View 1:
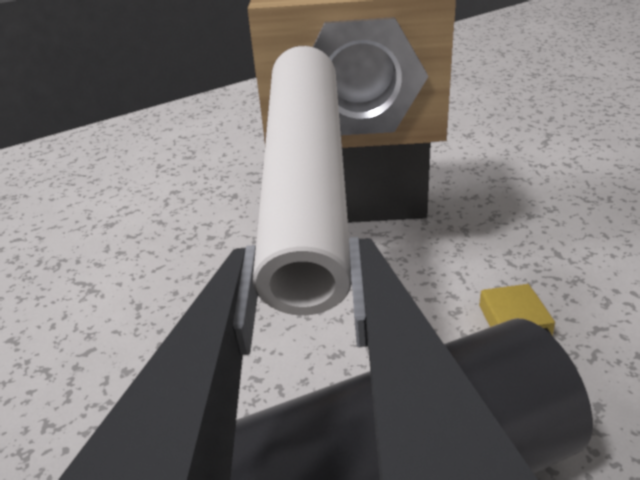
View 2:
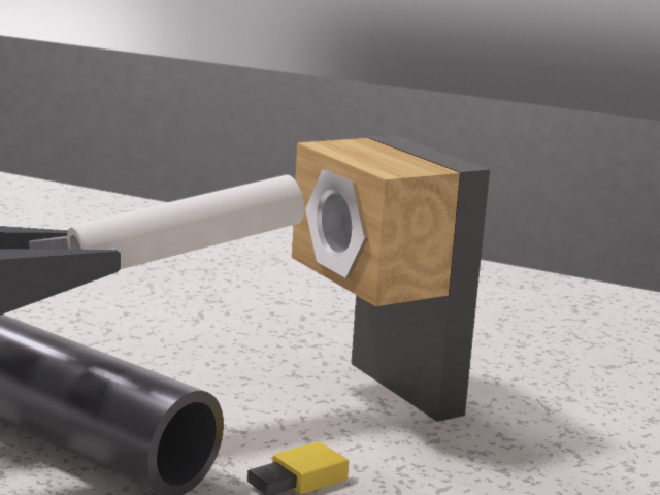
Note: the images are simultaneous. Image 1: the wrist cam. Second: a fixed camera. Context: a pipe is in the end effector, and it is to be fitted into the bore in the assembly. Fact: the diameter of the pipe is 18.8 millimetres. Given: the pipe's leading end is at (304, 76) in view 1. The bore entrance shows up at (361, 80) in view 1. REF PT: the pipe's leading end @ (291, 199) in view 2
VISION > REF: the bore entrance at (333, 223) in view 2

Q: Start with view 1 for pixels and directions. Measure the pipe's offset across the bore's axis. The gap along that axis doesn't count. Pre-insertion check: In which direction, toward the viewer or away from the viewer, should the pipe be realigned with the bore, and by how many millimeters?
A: Away from the viewer, 5.6 mm
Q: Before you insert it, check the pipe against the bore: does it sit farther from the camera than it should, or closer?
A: Closer
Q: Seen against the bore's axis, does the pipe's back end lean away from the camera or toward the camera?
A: Away
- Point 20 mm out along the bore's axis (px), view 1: (366, 104)
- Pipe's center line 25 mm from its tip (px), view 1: (303, 120)
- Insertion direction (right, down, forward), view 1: [-0.01, -0.56, 0.83]
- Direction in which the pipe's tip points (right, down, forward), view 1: [-0.02, -0.67, 0.74]
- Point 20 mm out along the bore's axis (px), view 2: (286, 228)
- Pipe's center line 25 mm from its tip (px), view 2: (232, 214)
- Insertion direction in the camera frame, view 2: [0.85, -0.10, 0.51]
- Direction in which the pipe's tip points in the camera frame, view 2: [0.85, -0.23, 0.47]
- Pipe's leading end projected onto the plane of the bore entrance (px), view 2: (310, 197)
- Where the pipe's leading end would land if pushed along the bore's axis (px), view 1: (304, 67)
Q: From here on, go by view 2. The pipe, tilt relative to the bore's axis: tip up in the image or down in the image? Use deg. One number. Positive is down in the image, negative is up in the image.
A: -7
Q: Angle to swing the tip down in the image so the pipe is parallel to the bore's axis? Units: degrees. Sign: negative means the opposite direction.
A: +7
